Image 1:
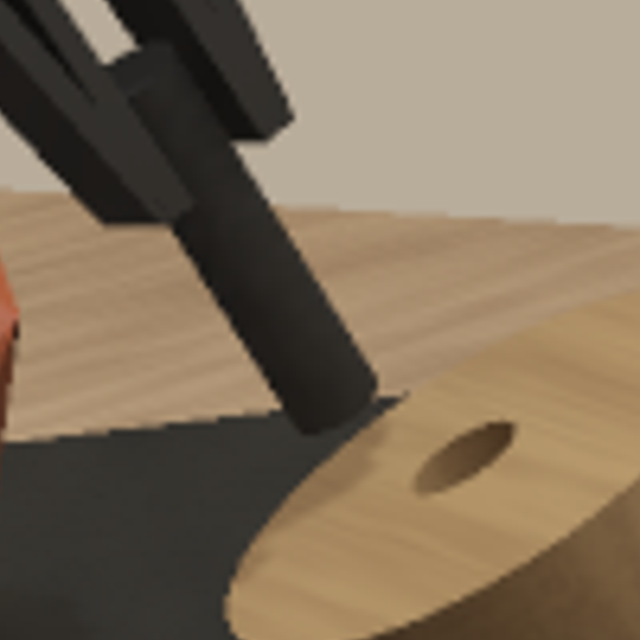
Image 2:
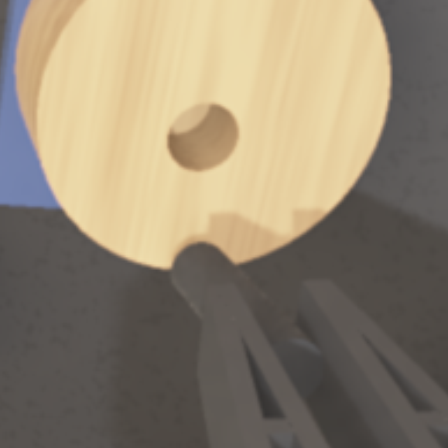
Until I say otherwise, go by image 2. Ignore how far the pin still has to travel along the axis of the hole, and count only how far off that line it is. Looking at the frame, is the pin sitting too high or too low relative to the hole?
Too low
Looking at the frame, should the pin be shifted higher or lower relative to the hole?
Higher
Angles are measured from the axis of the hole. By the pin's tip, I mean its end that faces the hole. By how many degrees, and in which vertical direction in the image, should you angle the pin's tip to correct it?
7.6° up
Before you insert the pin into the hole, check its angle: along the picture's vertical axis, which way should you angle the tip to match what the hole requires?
Up
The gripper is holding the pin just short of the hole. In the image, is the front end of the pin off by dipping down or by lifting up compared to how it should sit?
down
